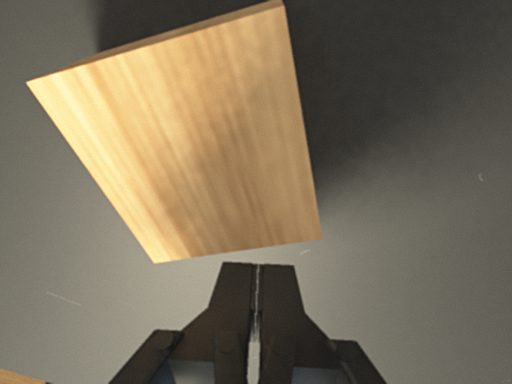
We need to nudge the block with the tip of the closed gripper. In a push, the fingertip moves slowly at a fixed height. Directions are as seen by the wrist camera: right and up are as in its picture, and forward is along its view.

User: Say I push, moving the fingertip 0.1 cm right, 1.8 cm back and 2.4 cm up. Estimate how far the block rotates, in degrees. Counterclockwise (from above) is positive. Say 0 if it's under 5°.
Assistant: 7

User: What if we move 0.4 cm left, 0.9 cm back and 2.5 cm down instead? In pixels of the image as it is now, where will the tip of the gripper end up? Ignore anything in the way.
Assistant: (245, 371)
